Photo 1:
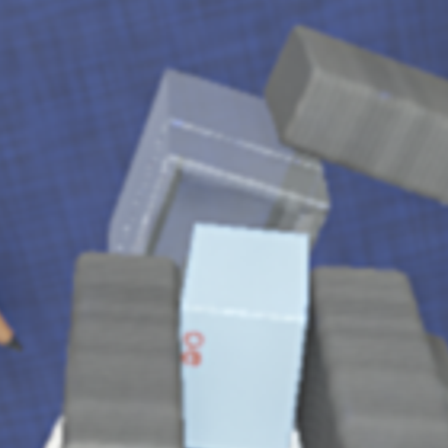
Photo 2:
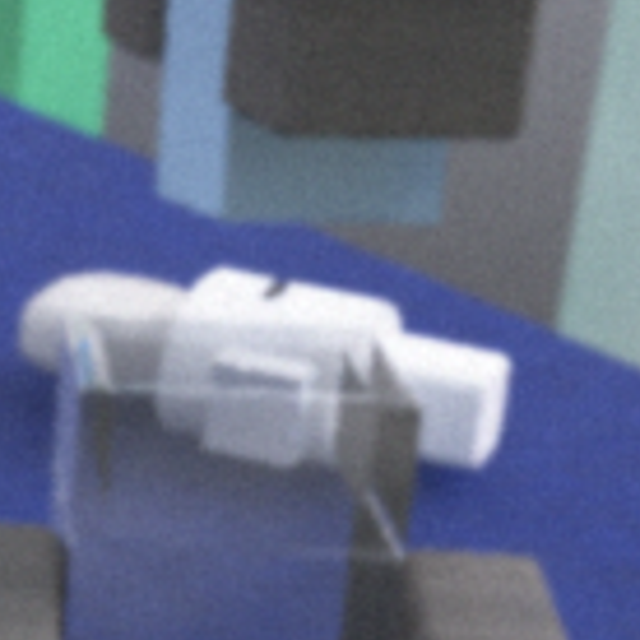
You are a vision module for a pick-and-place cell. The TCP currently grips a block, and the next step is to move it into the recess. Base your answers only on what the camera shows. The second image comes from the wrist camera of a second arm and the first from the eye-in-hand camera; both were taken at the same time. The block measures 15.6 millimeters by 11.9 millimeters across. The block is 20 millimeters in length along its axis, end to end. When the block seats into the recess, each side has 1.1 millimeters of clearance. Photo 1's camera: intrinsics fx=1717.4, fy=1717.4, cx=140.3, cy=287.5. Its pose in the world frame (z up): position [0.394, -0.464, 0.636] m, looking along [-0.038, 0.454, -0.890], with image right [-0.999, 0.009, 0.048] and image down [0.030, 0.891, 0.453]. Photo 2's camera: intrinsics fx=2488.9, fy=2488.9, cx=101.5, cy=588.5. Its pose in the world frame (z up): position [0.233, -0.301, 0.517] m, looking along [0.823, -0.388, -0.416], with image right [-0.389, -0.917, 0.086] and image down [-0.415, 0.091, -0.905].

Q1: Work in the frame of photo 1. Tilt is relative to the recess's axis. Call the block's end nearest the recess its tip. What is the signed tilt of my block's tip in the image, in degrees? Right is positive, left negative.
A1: 5°
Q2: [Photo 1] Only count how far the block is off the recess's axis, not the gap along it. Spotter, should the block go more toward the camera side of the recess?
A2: No
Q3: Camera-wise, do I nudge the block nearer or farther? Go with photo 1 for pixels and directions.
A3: farther
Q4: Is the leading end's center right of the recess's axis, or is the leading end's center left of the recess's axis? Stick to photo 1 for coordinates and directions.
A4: Right
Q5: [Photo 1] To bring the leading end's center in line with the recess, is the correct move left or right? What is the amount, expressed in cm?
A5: 0.30 cm left
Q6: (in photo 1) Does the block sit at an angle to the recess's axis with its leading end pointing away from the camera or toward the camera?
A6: Away
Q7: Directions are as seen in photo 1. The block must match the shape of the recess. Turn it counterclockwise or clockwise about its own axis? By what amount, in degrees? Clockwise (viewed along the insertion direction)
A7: 15° clockwise
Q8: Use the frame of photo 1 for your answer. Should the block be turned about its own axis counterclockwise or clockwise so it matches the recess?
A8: Clockwise
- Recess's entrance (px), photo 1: [215, 268]
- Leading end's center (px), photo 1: [244, 295]
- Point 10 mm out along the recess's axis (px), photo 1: [218, 309]
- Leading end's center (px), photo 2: [295, 209]
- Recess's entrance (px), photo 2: [235, 354]
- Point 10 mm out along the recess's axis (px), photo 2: [248, 212]
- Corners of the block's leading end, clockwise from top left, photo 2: [156, 195], [364, 198], [440, 224], [220, 222]
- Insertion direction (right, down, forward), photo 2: [-0.07, 0.93, 0.37]
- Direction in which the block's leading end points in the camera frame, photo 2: [-0.06, 0.96, 0.28]
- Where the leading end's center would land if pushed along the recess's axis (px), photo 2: [280, 364]
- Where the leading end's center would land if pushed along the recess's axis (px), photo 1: [240, 252]
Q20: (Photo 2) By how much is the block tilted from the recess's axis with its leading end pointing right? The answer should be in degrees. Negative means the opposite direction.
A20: 1
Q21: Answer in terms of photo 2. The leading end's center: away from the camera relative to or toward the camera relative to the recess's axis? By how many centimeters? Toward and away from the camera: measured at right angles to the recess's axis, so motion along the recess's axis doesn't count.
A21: 0.15 cm toward
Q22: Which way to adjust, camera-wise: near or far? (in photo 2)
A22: Far.
